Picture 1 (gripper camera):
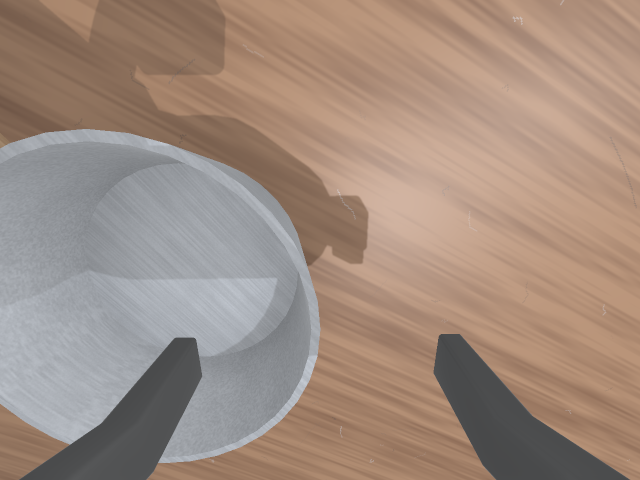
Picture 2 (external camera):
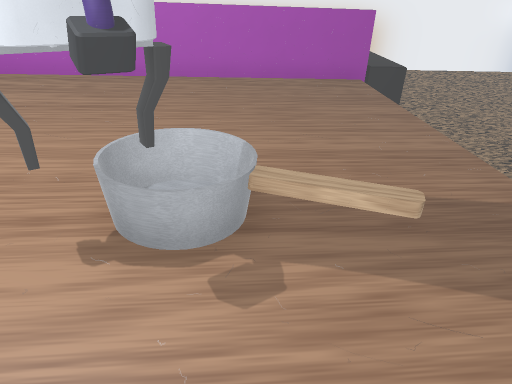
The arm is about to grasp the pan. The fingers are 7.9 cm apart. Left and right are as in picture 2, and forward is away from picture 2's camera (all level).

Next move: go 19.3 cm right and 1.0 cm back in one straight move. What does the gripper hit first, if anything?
Nothing
